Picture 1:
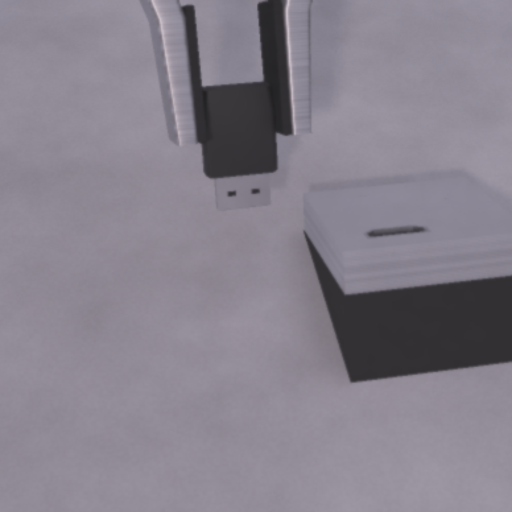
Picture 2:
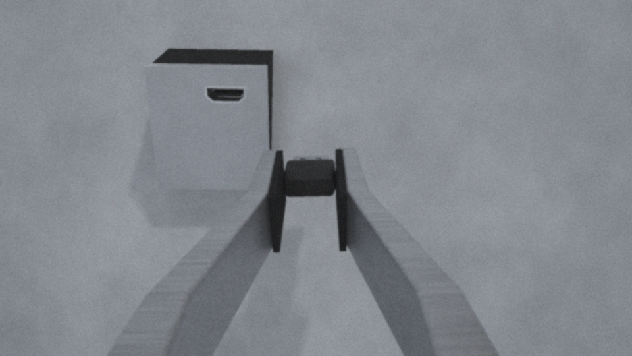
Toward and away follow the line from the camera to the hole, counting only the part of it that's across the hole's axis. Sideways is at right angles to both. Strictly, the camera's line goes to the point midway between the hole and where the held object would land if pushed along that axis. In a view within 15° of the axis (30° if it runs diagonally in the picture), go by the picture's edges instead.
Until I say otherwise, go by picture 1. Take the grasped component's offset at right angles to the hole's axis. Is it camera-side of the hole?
No.
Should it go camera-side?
Yes.
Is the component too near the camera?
No
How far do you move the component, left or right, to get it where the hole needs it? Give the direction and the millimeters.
38.4 mm right
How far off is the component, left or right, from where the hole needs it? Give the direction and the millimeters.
38.4 mm left
